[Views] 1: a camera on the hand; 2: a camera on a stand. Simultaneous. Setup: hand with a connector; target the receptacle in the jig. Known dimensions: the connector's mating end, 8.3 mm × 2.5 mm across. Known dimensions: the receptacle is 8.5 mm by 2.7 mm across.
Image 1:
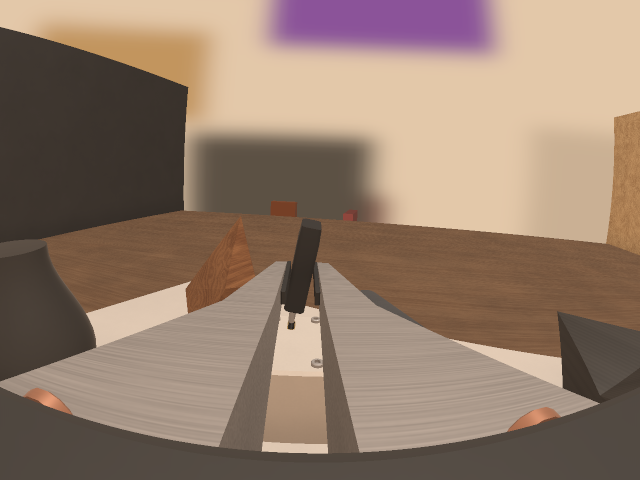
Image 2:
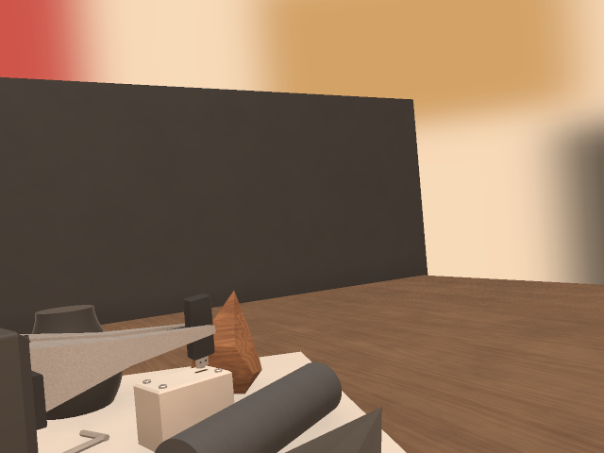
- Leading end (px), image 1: [291, 318]
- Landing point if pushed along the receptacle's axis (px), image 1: [291, 324]
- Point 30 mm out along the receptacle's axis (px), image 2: [197, 320]
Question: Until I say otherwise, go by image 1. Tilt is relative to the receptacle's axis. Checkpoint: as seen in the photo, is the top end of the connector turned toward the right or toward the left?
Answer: right
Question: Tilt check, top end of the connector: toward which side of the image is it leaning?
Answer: Right
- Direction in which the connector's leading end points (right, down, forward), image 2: [0.04, 0.98, 0.19]
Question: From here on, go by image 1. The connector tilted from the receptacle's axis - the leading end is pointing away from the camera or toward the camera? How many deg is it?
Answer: Away, 6 degrees
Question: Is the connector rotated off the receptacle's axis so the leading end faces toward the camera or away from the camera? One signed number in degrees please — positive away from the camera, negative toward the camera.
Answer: +6
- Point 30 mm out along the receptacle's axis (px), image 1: [292, 257]
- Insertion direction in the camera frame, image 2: [0.08, 1.00, 0.00]
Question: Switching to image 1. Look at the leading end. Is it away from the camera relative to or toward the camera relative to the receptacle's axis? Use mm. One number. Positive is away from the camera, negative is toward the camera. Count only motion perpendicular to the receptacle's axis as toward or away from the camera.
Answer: +1
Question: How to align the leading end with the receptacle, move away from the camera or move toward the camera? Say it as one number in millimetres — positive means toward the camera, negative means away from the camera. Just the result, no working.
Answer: +1
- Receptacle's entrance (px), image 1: [291, 325]
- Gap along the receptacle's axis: 3 mm
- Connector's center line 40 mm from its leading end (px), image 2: [197, 301]
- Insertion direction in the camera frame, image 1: [-0.04, 0.98, 0.19]
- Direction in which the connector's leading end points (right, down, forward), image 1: [-0.21, 0.94, 0.28]
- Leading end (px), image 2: [202, 366]
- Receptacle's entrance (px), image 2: [201, 371]
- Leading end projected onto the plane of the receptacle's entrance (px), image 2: [202, 370]
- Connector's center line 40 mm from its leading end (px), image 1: [310, 229]
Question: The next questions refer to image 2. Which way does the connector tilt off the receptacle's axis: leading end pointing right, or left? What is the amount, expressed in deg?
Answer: 0 degrees
